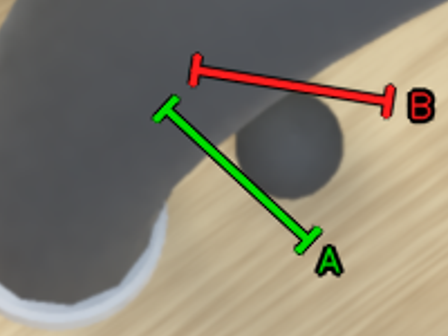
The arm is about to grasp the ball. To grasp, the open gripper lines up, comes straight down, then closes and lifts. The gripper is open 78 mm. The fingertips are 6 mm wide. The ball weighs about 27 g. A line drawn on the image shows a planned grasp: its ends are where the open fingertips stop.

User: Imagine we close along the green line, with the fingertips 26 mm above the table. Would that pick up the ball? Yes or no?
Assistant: No
